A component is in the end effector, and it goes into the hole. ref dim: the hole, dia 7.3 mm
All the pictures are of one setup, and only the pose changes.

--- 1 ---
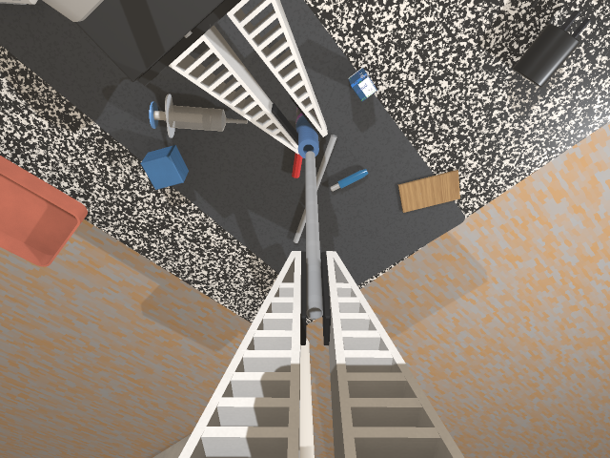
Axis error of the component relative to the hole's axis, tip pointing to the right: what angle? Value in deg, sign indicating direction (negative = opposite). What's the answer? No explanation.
0

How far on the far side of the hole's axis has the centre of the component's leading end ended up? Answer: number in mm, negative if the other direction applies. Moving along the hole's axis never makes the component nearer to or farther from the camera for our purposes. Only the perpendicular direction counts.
+1.4

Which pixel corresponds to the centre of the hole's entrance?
(308, 149)

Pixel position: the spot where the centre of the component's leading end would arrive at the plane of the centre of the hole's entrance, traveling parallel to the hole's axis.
(310, 151)

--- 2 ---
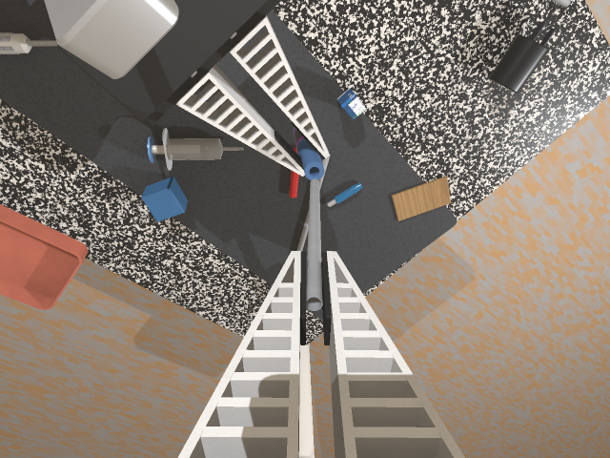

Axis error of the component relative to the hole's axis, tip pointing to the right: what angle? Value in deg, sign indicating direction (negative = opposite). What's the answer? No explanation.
+5

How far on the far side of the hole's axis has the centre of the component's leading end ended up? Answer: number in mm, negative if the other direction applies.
+2.9

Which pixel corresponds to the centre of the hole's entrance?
(314, 171)

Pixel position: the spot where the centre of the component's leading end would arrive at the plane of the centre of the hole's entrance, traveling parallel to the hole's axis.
(312, 175)

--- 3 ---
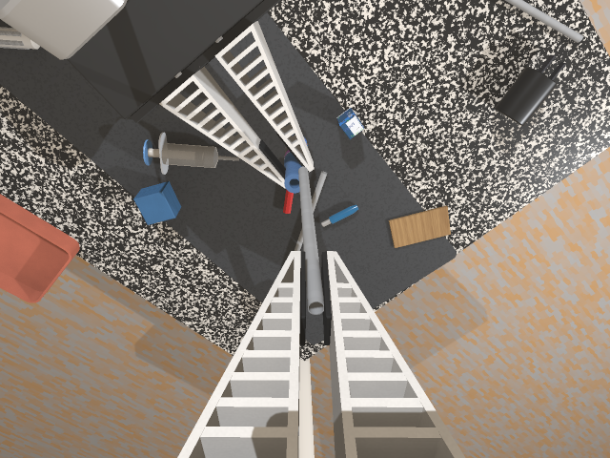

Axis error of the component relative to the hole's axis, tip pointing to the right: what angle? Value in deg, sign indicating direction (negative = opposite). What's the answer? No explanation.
-2

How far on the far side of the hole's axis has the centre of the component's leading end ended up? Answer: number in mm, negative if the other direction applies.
-9.7

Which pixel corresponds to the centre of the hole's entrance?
(294, 183)

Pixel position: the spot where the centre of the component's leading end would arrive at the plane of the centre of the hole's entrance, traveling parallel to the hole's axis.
(303, 170)

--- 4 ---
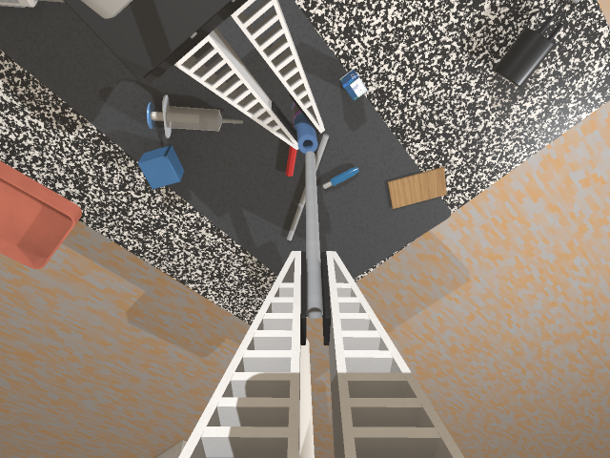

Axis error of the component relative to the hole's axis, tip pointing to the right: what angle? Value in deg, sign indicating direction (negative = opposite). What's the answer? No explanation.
+3

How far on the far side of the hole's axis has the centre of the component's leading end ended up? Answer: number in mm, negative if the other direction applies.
-1.1

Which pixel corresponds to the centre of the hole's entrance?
(307, 144)

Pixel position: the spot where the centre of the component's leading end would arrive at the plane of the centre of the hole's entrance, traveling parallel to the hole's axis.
(308, 143)

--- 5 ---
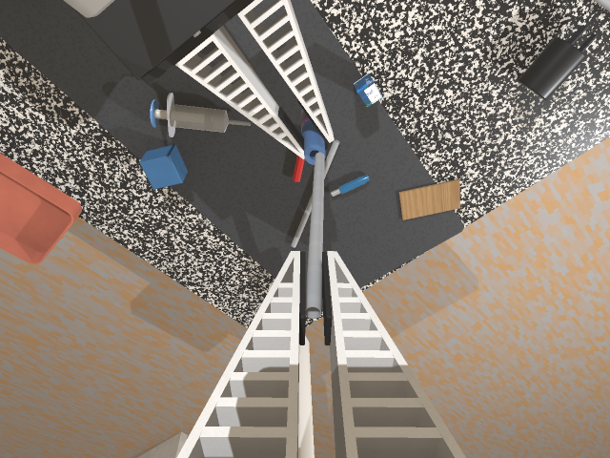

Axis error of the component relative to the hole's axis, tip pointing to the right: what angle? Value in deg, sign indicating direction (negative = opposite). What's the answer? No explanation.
+3

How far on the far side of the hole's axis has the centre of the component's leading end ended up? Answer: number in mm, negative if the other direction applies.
+1.1

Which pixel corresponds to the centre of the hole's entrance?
(314, 155)

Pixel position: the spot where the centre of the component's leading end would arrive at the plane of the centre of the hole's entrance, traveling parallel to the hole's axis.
(319, 156)

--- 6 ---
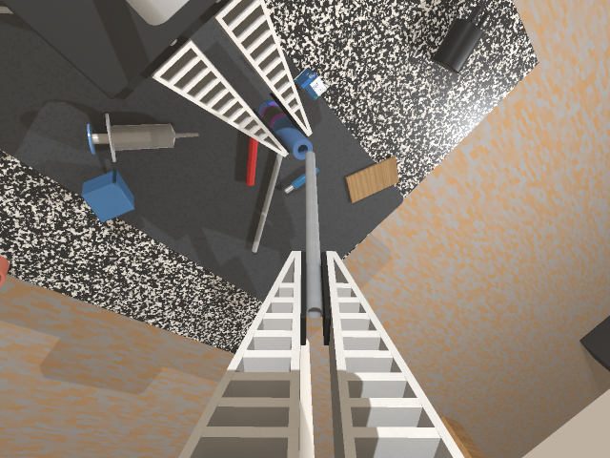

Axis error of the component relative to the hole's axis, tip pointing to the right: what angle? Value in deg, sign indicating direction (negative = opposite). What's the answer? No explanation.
+19

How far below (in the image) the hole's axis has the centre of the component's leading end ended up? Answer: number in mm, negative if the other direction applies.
+1.2

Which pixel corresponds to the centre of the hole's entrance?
(302, 149)

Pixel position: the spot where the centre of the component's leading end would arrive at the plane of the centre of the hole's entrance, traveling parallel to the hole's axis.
(306, 151)

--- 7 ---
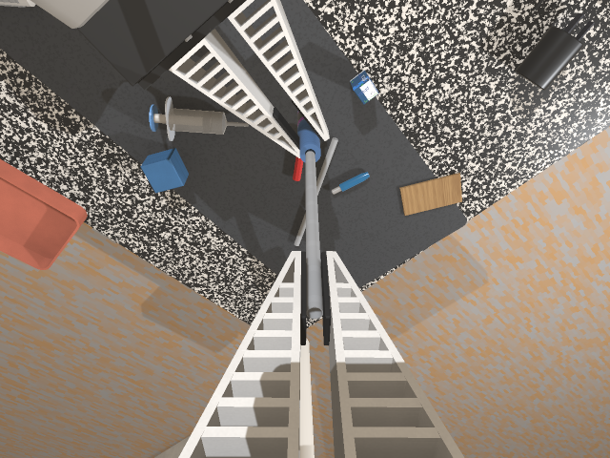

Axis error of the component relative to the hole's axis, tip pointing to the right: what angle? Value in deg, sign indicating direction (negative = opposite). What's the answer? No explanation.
0

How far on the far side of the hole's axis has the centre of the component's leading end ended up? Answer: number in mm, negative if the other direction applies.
0.0

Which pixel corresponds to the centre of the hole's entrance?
(310, 154)

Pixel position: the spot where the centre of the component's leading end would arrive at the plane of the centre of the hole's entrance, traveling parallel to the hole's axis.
(310, 154)
